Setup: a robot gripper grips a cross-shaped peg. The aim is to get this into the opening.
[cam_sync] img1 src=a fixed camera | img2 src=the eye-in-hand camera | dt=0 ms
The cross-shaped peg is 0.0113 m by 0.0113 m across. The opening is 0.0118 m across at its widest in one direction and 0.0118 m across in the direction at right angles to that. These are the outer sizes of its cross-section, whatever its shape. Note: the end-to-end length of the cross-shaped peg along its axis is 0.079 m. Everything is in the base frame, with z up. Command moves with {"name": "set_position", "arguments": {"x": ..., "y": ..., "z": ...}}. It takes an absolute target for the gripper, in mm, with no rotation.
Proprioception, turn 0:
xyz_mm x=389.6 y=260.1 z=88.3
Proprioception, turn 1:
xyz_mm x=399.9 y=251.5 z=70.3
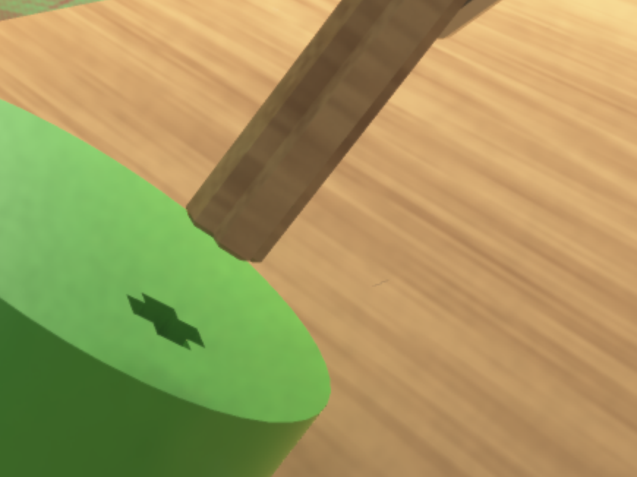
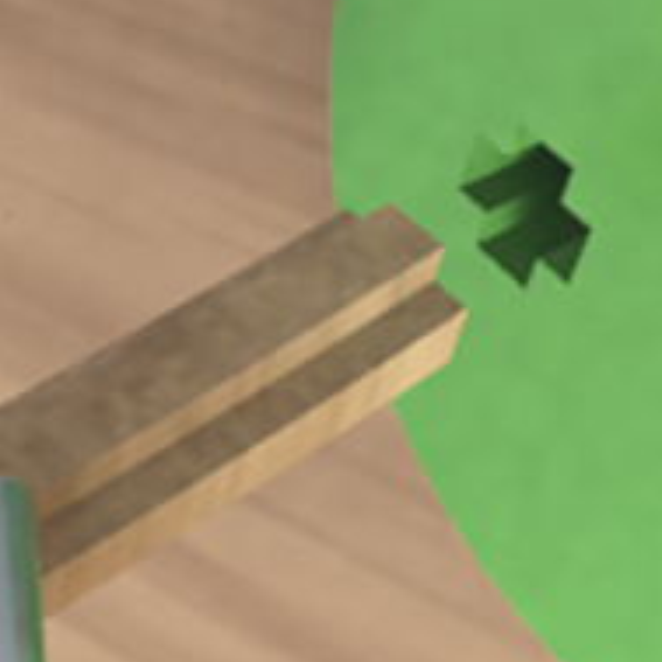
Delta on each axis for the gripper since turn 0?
x=10.3 y=-8.6 z=-18.0
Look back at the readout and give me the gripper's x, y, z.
x=399.9 y=251.5 z=70.3
